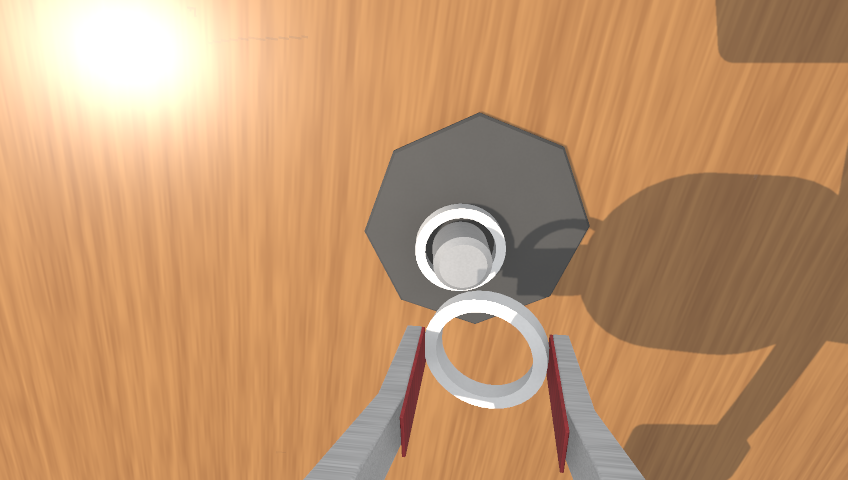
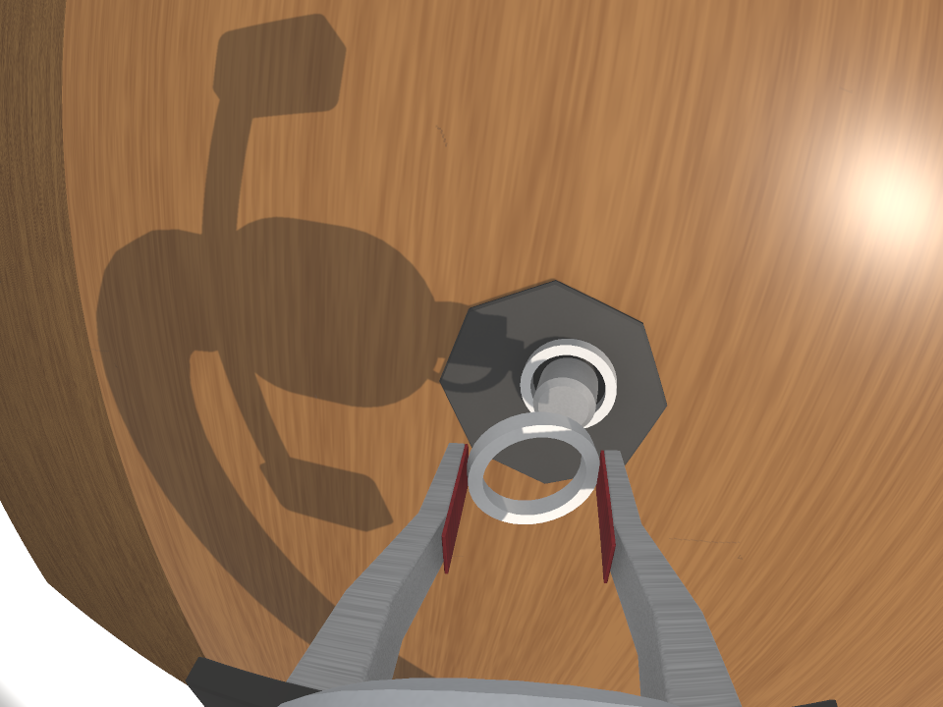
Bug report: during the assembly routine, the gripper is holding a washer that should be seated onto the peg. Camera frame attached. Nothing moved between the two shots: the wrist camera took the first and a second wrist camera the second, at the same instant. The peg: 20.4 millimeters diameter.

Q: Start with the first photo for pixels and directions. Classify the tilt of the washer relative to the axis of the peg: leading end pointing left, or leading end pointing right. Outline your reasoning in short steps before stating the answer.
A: Leading end at x=487, y=344
10 mm back along its center line: x=479, y=366
If it were straight, that would be at x=492, y=368
The difference has a component of 12.3 px left
At about 3.96 px/mm, that's 12.3 / 3.96 = 3.1 mm
Its back end leans asin(3.1 / 10) = 18° that way, so its leading end points right
Answer: right
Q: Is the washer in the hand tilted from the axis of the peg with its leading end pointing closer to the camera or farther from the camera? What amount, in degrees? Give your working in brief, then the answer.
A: Leading end at x=487, y=344
10 mm back along its center line: x=479, y=366
If it were straight, that would be at x=492, y=368
The difference has a component of 3.3 px closer to the camera
At about 3.19 px/mm, that's 3.3 / 3.19 = 1.0 mm
Its back end leans asin(1.0 / 10) = 6° that way, so its leading end points farther from the camera
Answer: 6° farther
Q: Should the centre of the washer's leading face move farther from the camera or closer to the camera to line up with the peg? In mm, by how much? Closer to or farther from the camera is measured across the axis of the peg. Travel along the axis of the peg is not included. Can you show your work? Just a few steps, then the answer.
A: The first photo: leading end at x=487, y=344, peg at x=463, y=266
The second photo: leading end at x=531, y=464, peg at x=563, y=408
Let g be the gap along the axis, d the offset away from the first photo's camera, and s the offset to the right in the first photo
s ≈ 2.7 mm
In the first photo it looks 22.1 mm out along the axis: 0.45 g + 0.89 d - 0.02 s = 22.1
In the second photo it looks 15.6 mm out along the axis: 0.53 g - 0.81 d + 0.26 s = 15.6
Solving: g = 37.3 mm, d = 6.0 mm
Answer: 6.0 mm closer
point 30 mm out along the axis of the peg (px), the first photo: x=471, y=314
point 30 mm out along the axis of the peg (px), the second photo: x=549, y=465
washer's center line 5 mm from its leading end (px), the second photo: x=534, y=477
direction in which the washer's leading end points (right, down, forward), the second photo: [-0.06, -0.47, 0.88]
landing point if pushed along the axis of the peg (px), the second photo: x=552, y=392
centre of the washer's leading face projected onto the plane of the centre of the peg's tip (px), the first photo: x=474, y=280
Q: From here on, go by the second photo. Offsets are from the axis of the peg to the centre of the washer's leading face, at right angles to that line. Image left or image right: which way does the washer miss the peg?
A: Image left
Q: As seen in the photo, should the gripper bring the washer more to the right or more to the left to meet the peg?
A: It should bring it more to the right.
